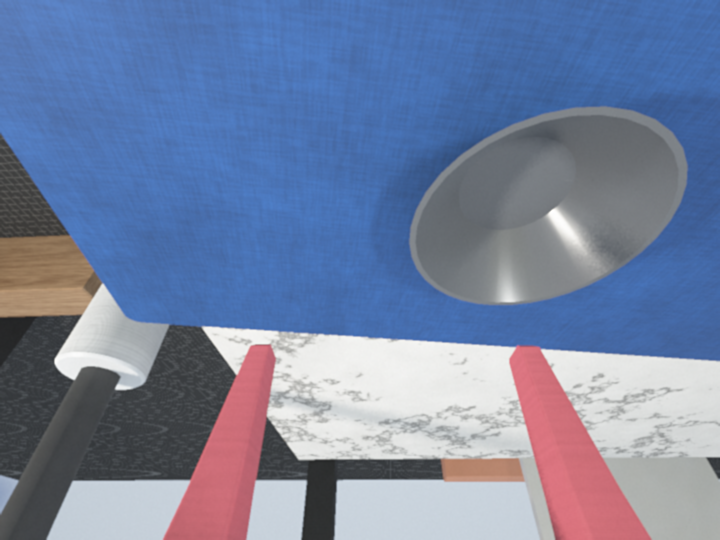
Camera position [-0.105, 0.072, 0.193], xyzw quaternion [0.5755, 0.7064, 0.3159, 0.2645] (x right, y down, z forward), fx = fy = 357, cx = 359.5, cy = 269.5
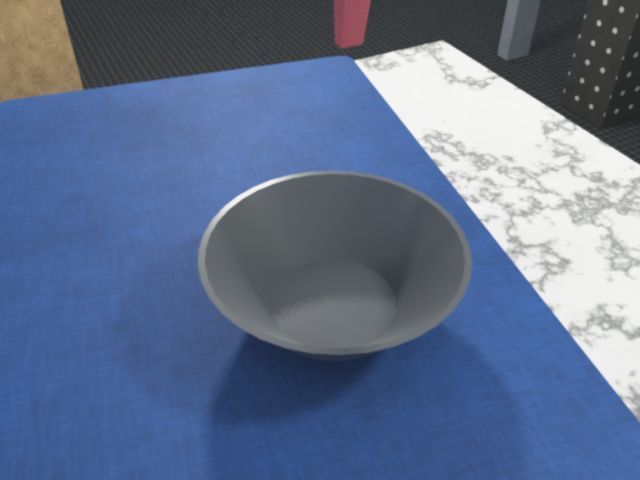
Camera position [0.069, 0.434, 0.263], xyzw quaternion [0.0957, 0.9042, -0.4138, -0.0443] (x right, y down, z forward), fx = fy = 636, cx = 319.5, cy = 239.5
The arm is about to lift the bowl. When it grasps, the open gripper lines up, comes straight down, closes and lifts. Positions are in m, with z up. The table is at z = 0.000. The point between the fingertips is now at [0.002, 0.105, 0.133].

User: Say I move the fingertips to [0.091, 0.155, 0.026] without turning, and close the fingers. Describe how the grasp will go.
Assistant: A finger hits the bowl on the way in.
